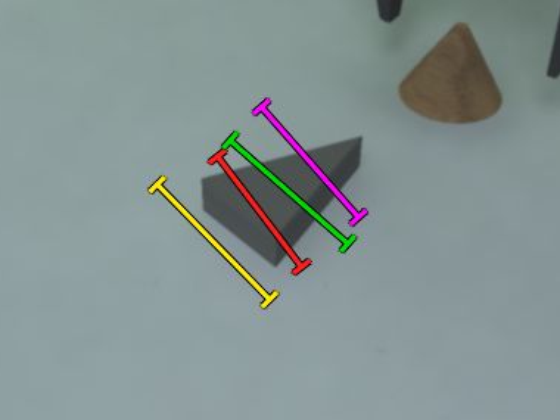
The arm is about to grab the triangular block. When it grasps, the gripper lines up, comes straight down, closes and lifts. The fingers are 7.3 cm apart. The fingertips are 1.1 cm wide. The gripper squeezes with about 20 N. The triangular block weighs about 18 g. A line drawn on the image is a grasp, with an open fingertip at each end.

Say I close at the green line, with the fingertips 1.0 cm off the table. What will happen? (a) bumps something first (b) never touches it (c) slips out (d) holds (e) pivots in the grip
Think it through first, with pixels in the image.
Open fingertips: [230, 140] and [347, 243]
Way in: clear.
The fingers overlap it by 0.6 cm from their tips.
Width at the pads: 2.9 cm
Once gripped, the pads press on it about 20° from head-on.
Weight: about 18 g
Center of mass: [281, 197], 0.2 cm horizontally from the middle of where it's gripped
The pads can hold that.
Answer: d
